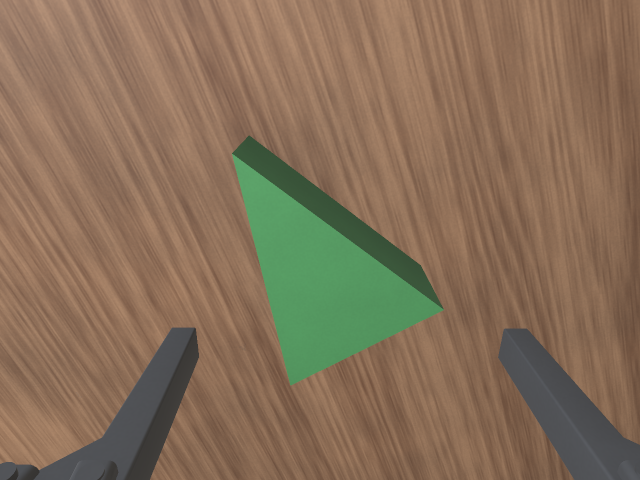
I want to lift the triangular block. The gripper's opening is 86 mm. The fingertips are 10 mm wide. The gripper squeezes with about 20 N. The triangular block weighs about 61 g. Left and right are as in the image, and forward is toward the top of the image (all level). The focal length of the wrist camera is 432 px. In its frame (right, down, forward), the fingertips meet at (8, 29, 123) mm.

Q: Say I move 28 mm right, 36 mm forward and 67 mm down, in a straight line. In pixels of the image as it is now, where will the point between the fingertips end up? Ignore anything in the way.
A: (411, 166)

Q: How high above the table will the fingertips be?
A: -20 mm

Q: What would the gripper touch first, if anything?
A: The triangular block

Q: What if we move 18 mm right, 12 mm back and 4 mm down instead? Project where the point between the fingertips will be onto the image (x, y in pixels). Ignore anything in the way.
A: (407, 367)

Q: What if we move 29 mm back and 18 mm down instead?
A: (343, 383)
